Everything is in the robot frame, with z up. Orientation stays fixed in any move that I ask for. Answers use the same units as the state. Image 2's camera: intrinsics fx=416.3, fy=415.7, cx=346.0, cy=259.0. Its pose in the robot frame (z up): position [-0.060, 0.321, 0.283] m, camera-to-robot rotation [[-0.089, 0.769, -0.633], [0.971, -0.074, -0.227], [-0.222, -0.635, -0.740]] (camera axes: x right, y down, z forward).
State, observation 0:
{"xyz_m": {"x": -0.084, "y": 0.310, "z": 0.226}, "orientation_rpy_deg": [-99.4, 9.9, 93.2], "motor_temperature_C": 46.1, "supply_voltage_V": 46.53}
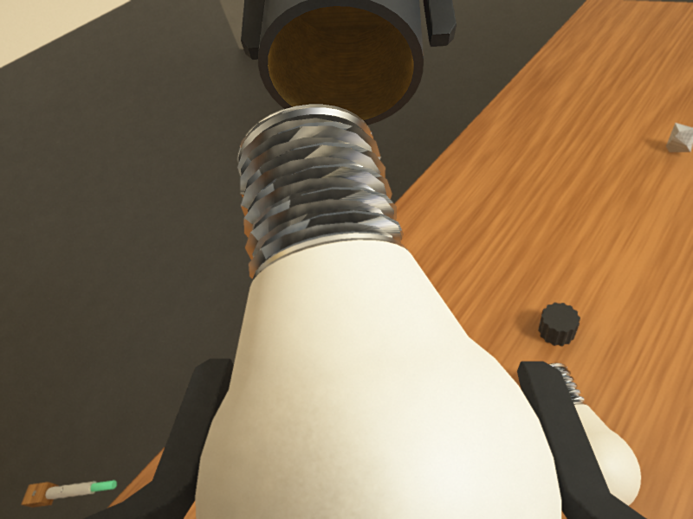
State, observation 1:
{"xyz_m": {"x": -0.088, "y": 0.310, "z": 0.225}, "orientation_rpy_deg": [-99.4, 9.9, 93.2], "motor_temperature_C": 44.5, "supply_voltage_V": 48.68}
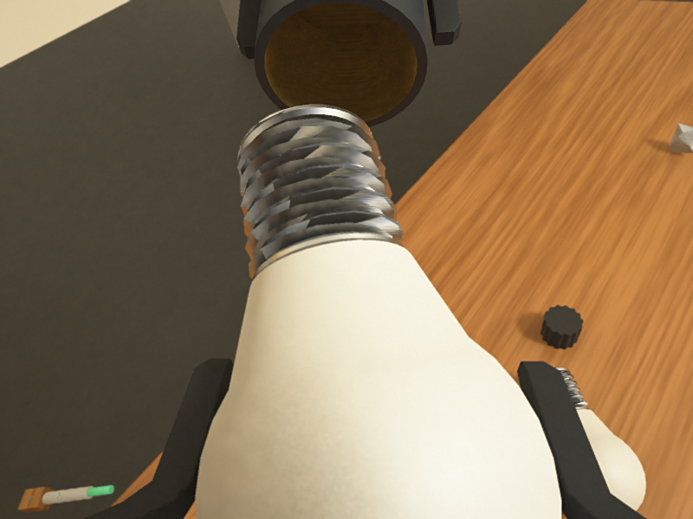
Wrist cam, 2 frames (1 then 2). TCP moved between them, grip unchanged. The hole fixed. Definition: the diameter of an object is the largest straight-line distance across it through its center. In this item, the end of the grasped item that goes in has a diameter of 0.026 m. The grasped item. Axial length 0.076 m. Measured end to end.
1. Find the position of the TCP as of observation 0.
{"x": -0.084, "y": 0.310, "z": 0.226}
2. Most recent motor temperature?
44.5 C
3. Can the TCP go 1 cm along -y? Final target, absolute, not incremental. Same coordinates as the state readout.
{"x": -0.088, "y": 0.300, "z": 0.225}
